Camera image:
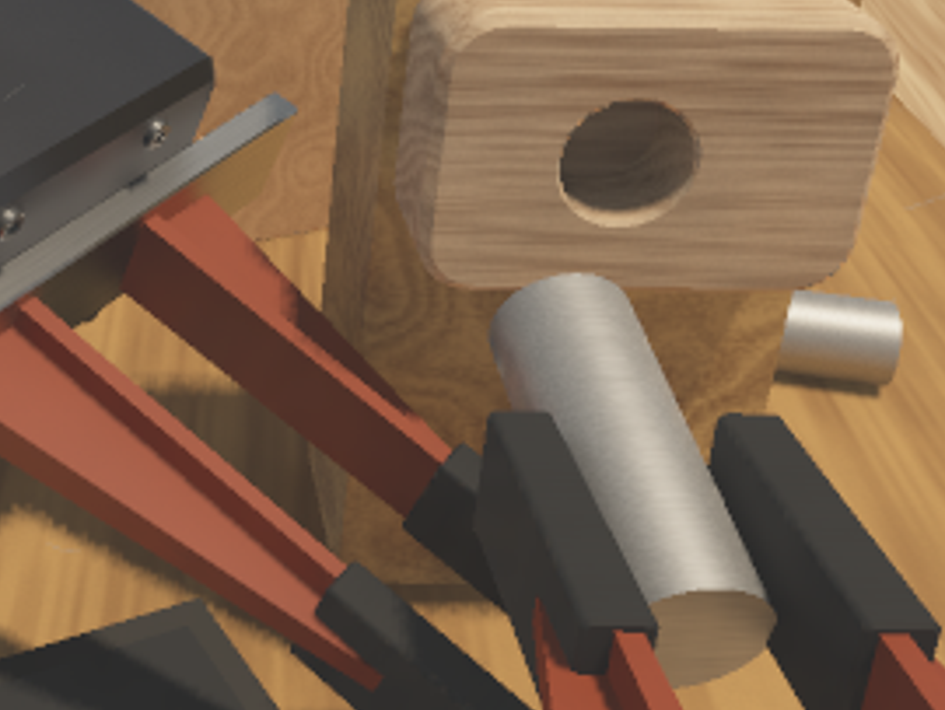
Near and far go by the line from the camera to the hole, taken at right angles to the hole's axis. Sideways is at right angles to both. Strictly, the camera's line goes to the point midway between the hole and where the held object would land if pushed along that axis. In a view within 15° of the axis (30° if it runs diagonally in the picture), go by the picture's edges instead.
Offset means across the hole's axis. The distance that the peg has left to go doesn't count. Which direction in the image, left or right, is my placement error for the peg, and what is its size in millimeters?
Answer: Left, 18.4 mm
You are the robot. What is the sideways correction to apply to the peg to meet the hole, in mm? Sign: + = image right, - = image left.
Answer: +18.4 mm
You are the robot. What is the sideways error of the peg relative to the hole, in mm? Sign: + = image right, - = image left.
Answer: -18.4 mm
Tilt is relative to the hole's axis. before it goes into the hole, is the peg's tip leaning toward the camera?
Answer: yes
